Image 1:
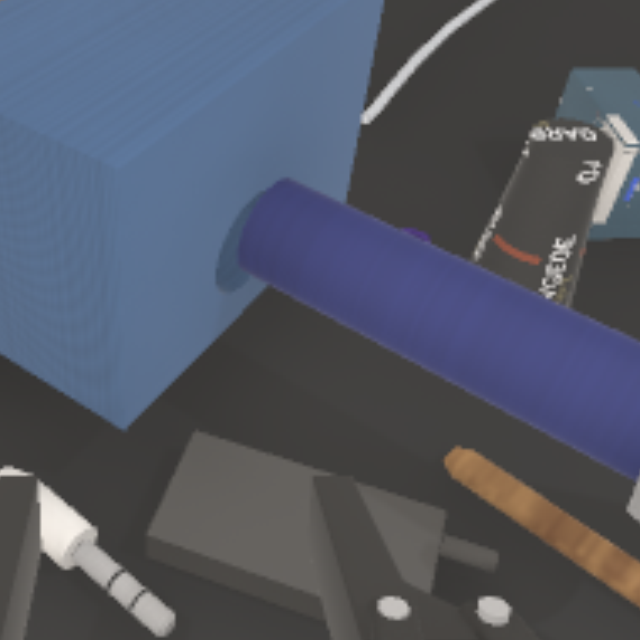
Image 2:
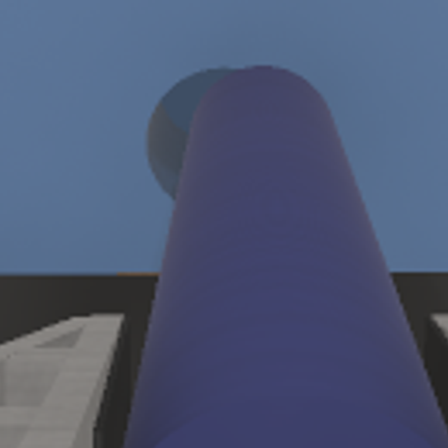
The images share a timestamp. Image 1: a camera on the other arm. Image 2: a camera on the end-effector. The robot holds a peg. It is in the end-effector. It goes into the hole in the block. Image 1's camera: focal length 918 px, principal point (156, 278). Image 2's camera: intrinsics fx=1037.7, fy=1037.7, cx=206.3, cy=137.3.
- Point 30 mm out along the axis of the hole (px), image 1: (349, 290)
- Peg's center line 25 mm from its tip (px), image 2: (264, 173)
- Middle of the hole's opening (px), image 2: (223, 144)

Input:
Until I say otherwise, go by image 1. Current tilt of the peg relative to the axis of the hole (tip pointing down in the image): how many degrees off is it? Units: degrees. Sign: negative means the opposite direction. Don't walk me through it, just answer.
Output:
-2

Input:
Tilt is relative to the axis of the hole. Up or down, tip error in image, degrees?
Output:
Up 2°
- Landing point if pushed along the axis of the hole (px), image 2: (261, 134)
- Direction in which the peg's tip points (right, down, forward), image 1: [-0.77, -0.44, 0.46]
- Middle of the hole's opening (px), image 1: (247, 242)
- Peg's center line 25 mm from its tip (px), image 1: (349, 266)
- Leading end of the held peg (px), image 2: (262, 136)
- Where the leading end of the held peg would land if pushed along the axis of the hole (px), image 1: (263, 223)
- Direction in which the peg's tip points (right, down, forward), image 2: [0.03, -0.25, 0.97]

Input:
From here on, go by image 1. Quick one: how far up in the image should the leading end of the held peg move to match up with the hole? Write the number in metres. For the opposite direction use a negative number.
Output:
-0.0064

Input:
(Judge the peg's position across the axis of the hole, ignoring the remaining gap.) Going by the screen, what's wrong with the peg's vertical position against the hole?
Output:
It's high

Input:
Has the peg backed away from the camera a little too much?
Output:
Yes

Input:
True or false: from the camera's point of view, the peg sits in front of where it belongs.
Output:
False
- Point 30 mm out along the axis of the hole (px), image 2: (228, 189)

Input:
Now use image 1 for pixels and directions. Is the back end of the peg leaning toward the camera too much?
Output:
Yes

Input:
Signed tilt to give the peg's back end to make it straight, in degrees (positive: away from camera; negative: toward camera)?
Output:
+2°
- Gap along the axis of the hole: 0.0014 m
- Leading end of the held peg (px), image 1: (268, 225)

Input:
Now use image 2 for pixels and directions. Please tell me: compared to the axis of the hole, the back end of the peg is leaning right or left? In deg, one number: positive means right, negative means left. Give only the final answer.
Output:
-2

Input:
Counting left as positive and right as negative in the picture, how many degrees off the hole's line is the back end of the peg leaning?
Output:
2°

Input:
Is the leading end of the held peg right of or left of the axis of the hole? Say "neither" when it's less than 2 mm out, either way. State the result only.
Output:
Right

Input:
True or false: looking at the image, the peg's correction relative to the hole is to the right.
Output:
False
